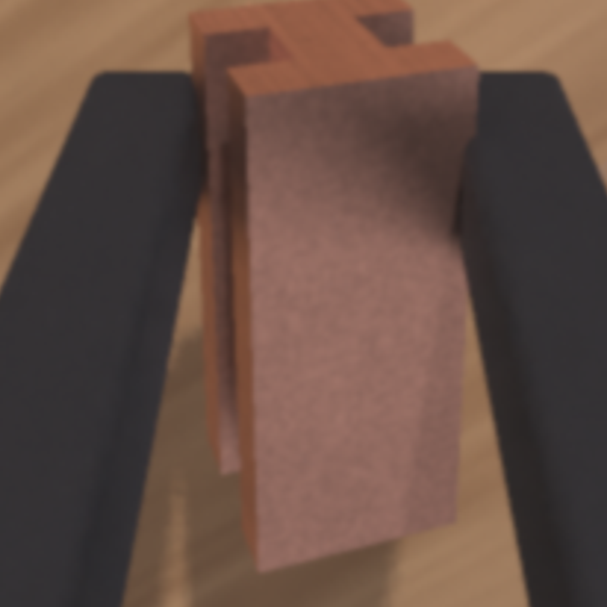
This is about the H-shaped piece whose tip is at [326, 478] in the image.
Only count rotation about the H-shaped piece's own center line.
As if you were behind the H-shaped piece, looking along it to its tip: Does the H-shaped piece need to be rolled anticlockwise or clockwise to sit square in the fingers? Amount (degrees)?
Clockwise, 19°
